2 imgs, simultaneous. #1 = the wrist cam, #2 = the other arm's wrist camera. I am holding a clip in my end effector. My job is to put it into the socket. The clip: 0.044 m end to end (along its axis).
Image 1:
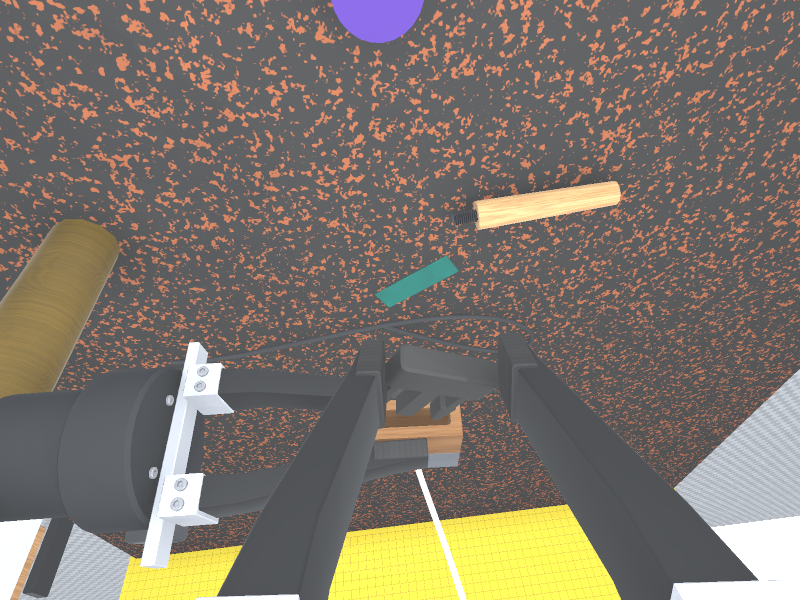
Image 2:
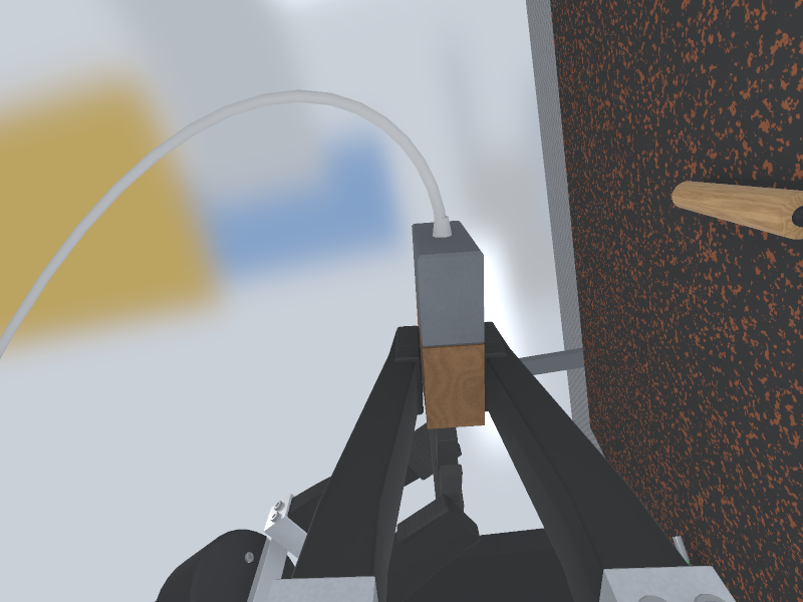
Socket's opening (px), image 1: (409, 417)
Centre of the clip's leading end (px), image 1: (403, 407)
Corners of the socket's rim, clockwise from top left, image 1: (368, 410), (449, 406), (451, 424), (368, 428)
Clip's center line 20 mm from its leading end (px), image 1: (423, 389)
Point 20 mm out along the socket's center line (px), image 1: (407, 401)
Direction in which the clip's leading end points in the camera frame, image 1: [-0.41, 0.52, 0.75]
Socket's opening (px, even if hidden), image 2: (448, 388)
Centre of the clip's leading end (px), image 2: (446, 431)
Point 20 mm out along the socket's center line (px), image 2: (449, 433)
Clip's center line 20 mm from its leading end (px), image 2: (445, 453)
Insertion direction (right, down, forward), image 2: [-0.07, -0.93, -0.35]
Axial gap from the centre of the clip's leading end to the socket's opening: 17.5 mm
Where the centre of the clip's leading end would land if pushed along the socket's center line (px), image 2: (444, 391)
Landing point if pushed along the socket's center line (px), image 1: (405, 420)
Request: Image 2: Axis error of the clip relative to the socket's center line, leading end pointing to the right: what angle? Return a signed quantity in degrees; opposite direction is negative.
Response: +2
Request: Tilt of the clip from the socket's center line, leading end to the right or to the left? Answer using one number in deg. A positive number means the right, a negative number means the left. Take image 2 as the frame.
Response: +2
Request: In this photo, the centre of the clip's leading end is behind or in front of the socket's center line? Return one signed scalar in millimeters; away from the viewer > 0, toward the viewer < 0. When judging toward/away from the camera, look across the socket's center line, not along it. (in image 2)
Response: -2.1
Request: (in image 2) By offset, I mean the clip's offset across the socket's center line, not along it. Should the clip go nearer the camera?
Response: No
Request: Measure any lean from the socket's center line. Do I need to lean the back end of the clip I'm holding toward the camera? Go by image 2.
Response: Yes.
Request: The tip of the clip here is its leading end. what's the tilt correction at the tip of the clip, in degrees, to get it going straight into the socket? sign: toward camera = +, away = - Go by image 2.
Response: -27°
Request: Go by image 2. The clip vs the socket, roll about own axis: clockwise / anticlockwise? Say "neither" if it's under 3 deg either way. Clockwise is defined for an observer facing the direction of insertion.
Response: neither
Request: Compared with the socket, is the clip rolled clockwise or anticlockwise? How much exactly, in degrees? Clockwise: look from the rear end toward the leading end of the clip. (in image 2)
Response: 1 deg clockwise
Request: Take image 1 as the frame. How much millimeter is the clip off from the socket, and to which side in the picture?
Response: 2.1 mm to the left
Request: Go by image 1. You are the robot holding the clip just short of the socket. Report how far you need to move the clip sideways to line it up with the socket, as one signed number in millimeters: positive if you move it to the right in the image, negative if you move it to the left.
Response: +2.1 mm
